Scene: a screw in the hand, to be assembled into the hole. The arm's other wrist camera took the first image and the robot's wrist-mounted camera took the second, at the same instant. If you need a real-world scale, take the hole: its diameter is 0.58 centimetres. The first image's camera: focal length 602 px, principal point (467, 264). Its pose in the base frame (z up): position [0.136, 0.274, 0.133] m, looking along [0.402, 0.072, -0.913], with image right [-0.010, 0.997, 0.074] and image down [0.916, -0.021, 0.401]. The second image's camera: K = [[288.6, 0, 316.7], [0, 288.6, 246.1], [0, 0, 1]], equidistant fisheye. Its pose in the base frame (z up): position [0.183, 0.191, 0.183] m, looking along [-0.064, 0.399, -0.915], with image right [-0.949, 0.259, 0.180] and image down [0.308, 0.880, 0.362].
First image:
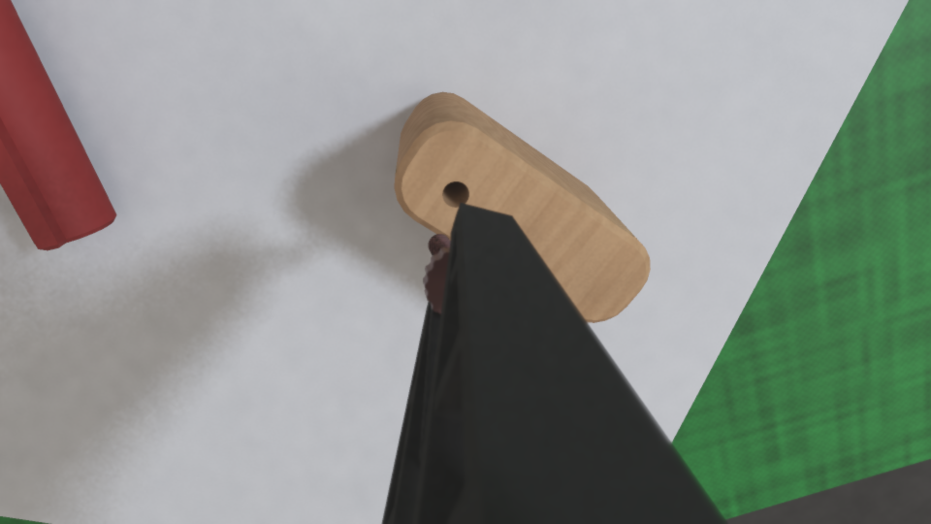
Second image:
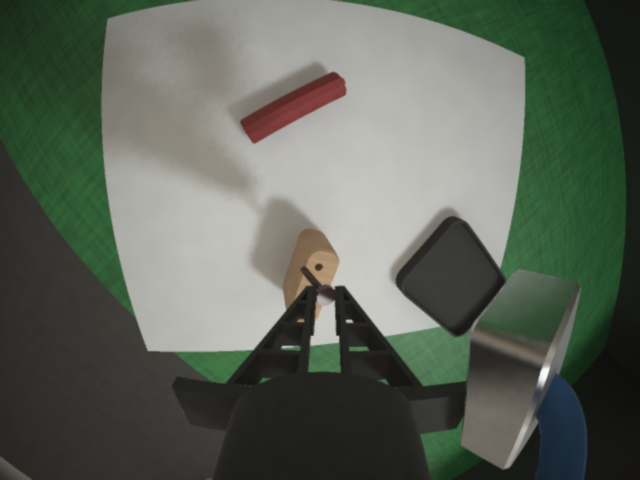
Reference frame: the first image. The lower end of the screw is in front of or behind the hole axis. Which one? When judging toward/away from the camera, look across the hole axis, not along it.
Behind
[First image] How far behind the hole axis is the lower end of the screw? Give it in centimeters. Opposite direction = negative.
1.0
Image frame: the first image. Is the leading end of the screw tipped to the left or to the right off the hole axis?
Left
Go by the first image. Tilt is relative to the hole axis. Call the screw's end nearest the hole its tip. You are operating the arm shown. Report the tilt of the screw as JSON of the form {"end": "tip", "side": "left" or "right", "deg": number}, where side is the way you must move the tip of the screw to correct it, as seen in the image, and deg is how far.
{"end": "tip", "side": "right", "deg": 5}
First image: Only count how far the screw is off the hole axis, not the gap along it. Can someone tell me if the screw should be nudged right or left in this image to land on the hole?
It should be nudged right.
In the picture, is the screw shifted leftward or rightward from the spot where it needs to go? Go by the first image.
It's shifted leftward.
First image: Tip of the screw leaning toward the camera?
No
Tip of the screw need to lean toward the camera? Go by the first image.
Yes
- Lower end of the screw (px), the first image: (439, 244)
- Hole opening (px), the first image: (455, 194)
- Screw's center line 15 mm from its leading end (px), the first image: (447, 258)
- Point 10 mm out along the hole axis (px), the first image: (458, 209)
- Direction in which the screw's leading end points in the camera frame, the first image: [-0.15, -0.21, 0.97]
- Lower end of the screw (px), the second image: (303, 269)
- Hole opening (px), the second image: (318, 267)
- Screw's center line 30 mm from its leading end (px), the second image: (321, 291)
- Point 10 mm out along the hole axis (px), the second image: (321, 273)
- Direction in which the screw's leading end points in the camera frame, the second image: [-0.39, -0.35, 0.85]
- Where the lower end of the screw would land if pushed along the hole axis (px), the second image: (303, 267)
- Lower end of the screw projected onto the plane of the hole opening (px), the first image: (438, 239)
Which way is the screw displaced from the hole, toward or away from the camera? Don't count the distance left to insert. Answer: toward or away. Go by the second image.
toward
